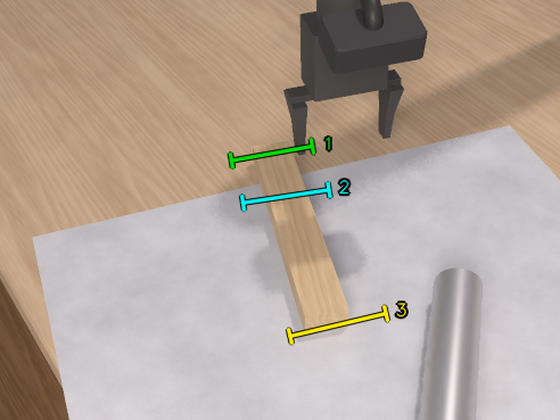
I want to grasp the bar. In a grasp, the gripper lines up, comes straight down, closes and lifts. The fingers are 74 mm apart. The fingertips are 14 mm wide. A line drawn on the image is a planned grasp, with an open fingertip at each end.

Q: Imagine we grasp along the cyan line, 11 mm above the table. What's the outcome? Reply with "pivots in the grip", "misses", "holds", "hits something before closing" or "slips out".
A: holds
